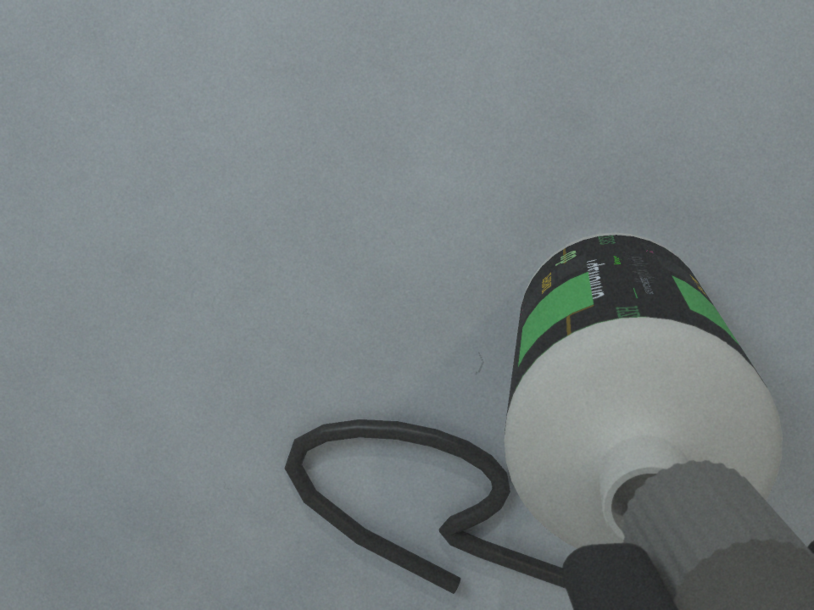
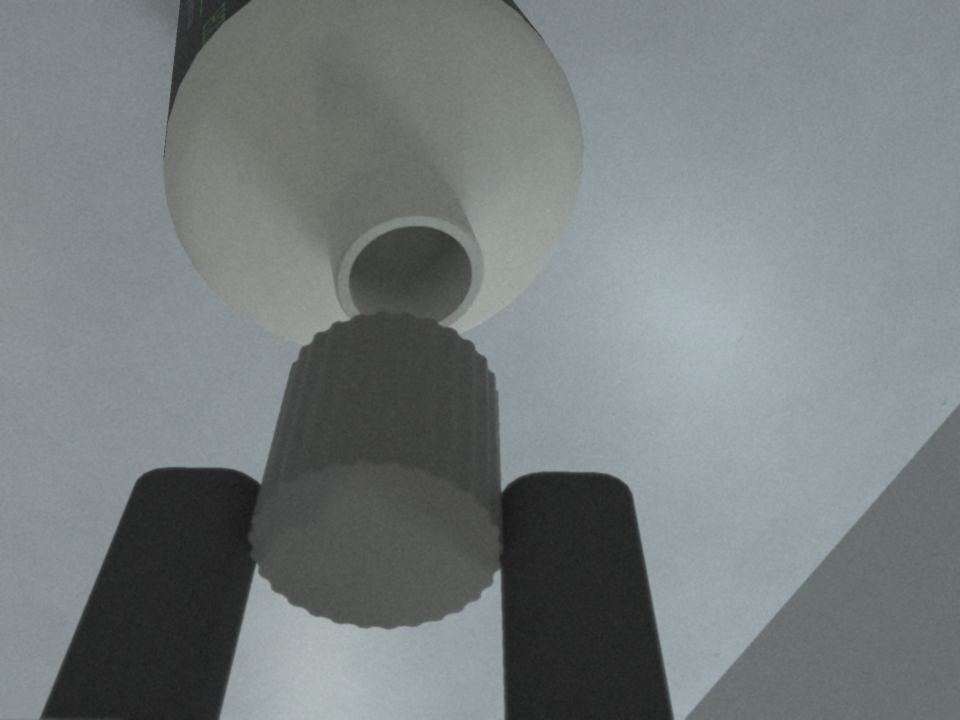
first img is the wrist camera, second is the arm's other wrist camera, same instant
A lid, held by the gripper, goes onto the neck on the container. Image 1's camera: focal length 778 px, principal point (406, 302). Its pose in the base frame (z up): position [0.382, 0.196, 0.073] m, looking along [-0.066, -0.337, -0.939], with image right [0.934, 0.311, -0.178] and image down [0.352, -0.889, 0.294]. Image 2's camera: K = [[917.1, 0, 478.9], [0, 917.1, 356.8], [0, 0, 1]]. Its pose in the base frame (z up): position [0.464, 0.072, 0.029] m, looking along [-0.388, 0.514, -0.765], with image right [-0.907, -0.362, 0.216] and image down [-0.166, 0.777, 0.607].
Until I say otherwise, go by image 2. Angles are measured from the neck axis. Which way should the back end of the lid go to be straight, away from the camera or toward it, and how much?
Away from the camera, 2 degrees.
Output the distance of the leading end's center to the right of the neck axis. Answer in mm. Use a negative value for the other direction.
-5.4
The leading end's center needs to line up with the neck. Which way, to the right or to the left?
right
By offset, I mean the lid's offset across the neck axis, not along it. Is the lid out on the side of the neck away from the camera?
Yes
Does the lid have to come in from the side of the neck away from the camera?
Yes
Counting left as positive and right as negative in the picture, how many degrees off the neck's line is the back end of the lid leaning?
12°
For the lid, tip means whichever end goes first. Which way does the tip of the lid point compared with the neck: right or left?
Right
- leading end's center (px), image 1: (690, 522)
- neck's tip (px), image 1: (652, 508)
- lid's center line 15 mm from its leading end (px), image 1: (728, 577)
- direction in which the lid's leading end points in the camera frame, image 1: [-0.04, -0.30, 0.95]
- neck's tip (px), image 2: (411, 280)
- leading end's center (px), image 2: (393, 397)
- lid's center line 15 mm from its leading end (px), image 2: (382, 494)
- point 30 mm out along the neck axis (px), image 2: (460, 449)
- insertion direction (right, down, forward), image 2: [-0.22, -0.61, 0.76]
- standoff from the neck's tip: 13.9 mm
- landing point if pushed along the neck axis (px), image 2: (377, 326)
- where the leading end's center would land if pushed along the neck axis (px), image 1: (678, 480)
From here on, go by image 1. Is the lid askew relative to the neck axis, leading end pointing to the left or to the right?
left
